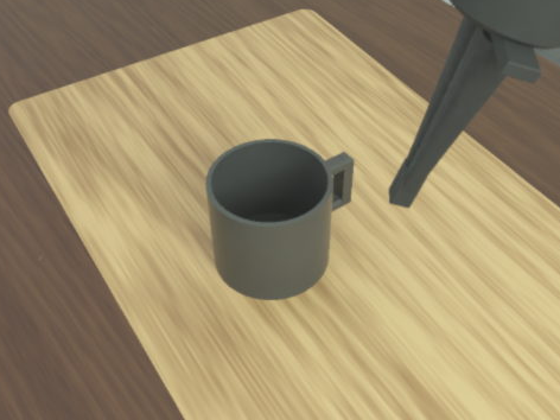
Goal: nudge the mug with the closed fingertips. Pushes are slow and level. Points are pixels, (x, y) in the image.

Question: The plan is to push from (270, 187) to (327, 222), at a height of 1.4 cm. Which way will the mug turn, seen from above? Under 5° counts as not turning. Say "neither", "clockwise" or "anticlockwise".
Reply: clockwise
